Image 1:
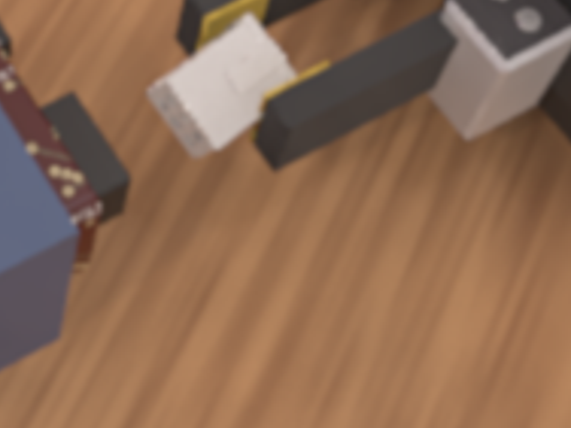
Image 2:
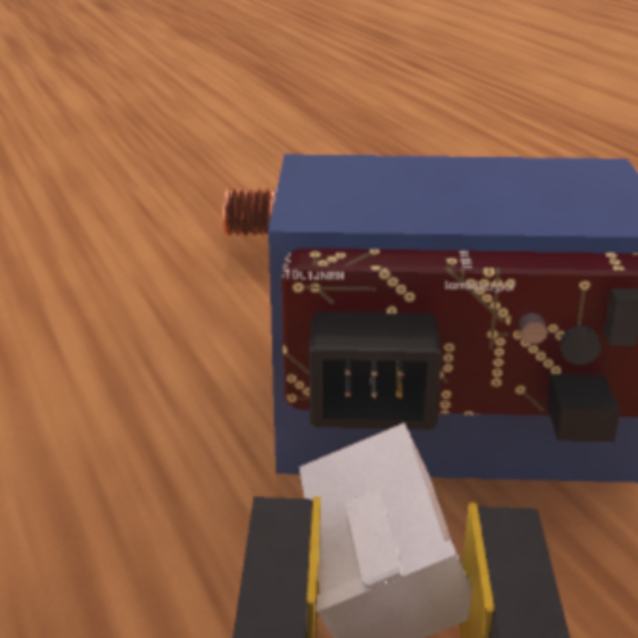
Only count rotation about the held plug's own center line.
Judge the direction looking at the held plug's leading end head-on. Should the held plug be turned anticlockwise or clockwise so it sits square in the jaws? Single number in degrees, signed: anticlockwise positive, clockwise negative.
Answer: +23
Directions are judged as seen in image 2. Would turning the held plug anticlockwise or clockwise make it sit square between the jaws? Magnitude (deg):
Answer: clockwise, 23 degrees
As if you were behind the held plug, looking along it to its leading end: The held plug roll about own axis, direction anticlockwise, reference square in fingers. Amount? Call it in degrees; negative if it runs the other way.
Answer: +23
